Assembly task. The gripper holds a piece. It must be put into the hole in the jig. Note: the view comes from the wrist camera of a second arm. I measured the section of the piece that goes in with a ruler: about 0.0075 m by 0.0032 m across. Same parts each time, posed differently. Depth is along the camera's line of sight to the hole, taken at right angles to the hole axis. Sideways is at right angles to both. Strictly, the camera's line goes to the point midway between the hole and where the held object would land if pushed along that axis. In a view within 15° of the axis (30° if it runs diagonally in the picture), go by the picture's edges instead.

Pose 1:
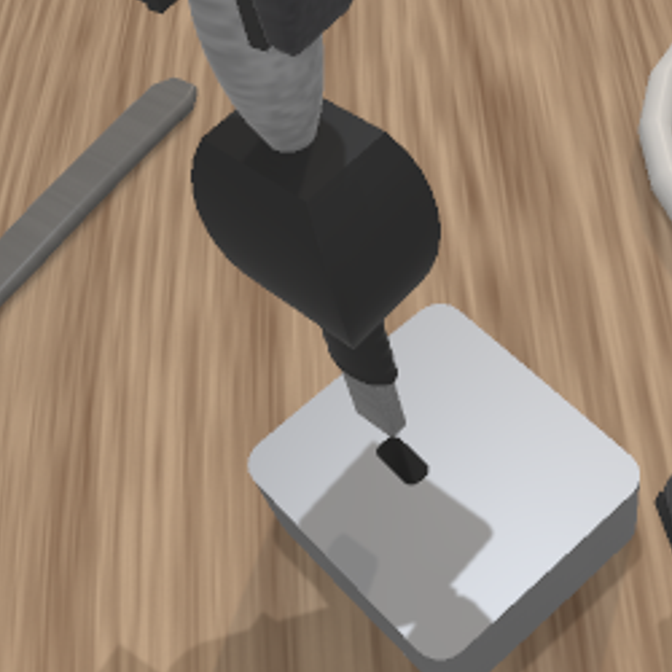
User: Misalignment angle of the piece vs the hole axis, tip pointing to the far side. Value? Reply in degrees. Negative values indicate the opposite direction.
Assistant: 0
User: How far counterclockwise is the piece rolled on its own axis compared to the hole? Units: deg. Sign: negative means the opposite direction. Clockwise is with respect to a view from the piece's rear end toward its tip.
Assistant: 7
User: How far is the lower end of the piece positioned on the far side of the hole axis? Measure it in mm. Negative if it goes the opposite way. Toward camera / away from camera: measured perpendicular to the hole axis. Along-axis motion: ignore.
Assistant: 2.2
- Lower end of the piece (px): (381, 417)
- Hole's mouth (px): (402, 460)

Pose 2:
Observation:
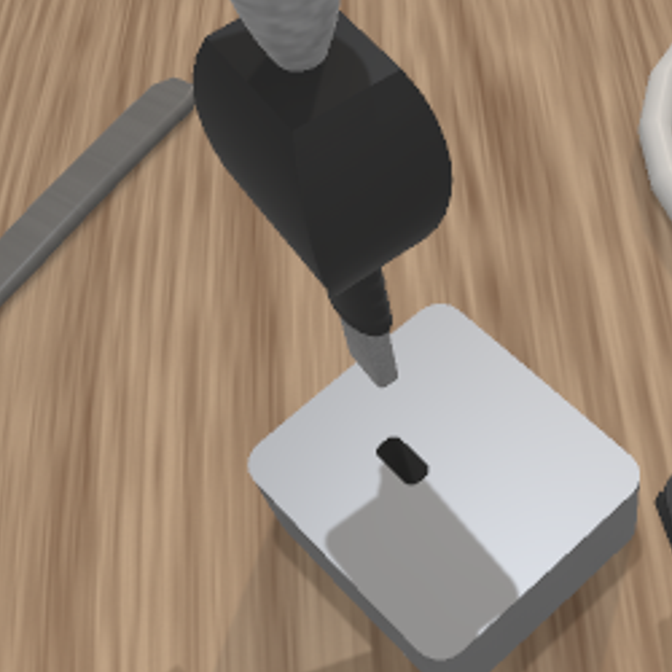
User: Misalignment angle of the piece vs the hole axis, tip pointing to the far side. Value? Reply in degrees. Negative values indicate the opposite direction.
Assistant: 4
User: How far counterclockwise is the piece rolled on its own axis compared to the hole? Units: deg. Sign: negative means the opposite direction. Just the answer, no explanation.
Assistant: -6
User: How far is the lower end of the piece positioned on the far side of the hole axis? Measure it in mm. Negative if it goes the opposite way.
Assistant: 1.9
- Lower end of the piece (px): (373, 364)
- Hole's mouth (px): (402, 460)

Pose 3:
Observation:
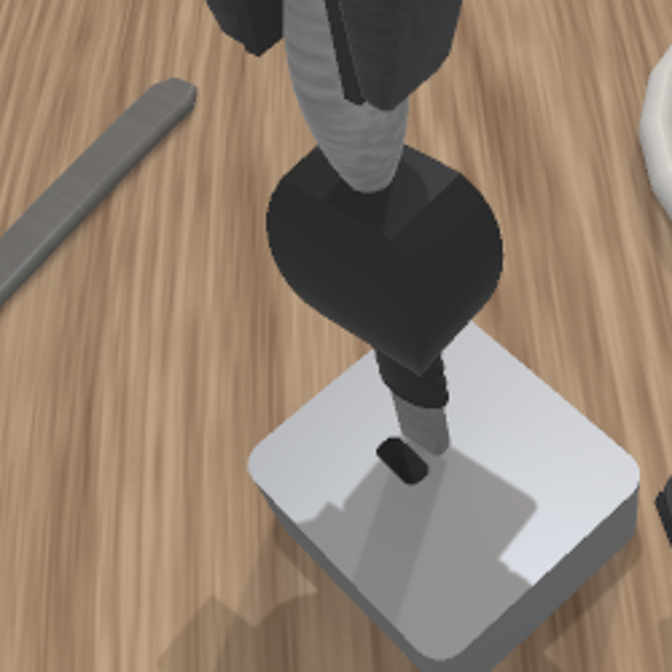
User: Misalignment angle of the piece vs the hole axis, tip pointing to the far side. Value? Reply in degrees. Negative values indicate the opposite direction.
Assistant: 1
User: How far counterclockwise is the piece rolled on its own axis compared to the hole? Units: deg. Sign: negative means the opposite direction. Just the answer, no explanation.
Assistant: 10
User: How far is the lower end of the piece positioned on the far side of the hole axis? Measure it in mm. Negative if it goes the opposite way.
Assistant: 1.6
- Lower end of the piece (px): (425, 437)
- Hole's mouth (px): (402, 460)

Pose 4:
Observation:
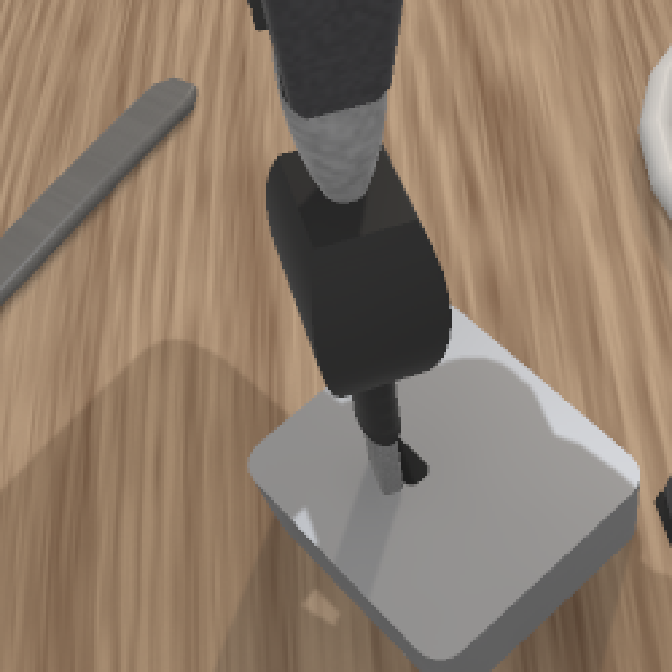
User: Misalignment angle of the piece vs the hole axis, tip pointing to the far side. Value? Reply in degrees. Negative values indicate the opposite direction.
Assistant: -3
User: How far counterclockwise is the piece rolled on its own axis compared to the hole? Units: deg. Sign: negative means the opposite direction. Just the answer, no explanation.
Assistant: -22
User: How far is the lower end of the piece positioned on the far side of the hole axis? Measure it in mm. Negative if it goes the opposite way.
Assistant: -1.2
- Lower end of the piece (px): (385, 472)
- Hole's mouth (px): (402, 460)

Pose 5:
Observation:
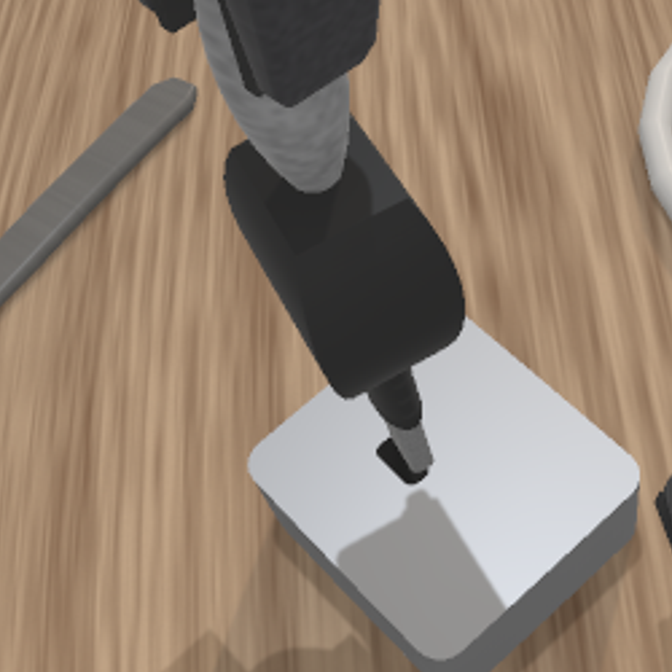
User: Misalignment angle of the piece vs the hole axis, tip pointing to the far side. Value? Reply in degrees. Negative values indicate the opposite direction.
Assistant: 2
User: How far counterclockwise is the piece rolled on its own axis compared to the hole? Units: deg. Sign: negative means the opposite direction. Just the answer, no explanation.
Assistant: -13
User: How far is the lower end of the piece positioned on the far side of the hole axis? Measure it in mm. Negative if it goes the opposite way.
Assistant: -6.0
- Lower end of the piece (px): (412, 447)
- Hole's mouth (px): (402, 460)

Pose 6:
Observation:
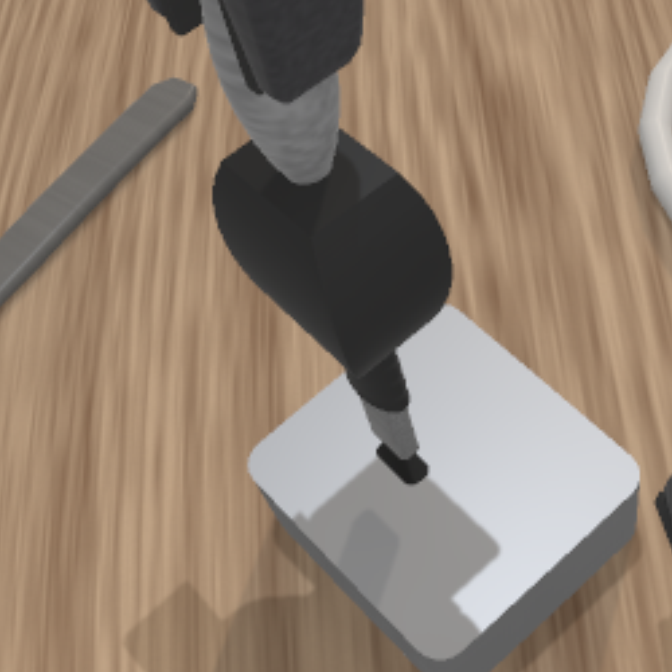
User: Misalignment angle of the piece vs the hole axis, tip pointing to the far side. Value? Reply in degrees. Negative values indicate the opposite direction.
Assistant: 0
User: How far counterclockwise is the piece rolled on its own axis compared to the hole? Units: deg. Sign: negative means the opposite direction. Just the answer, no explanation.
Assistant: 0
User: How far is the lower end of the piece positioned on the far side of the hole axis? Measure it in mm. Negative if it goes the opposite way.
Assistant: 0.0
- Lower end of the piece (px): (395, 439)
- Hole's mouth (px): (402, 460)

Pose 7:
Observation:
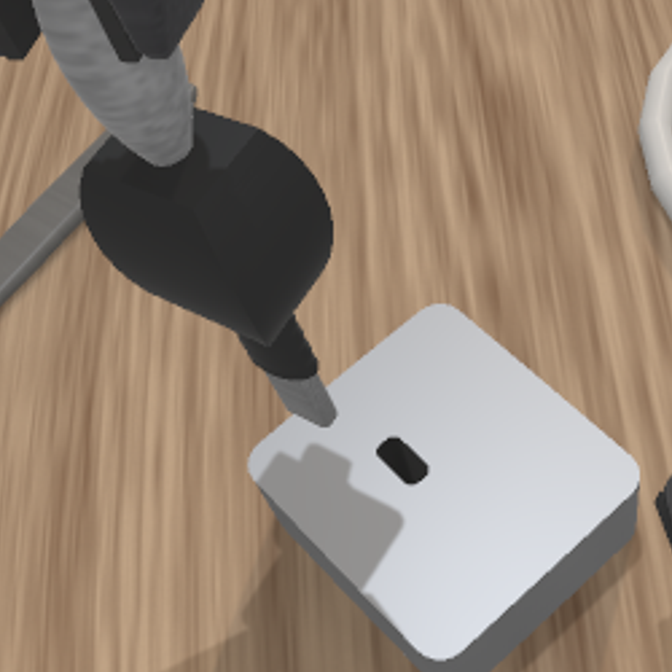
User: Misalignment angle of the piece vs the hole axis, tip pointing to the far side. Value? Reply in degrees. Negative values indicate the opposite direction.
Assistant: 1
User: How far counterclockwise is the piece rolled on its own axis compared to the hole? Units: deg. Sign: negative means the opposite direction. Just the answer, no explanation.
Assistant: 17
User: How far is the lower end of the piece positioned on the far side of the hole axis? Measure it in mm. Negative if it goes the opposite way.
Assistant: 6.7
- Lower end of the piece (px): (312, 411)
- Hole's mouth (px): (402, 460)

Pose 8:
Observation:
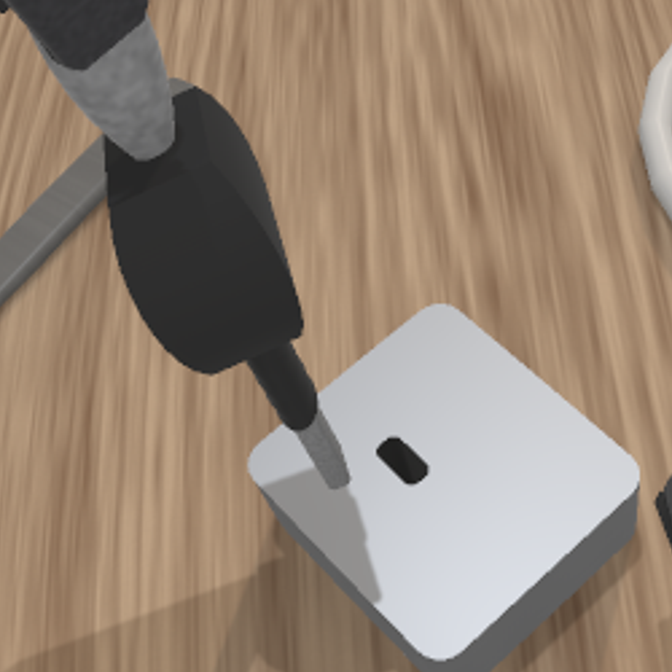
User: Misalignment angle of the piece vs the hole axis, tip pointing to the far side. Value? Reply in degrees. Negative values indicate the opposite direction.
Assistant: -11
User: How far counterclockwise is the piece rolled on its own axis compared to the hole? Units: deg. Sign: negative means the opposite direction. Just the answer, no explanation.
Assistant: -24
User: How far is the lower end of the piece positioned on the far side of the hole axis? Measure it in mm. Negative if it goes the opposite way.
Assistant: -3.5
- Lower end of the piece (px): (335, 467)
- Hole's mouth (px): (402, 460)
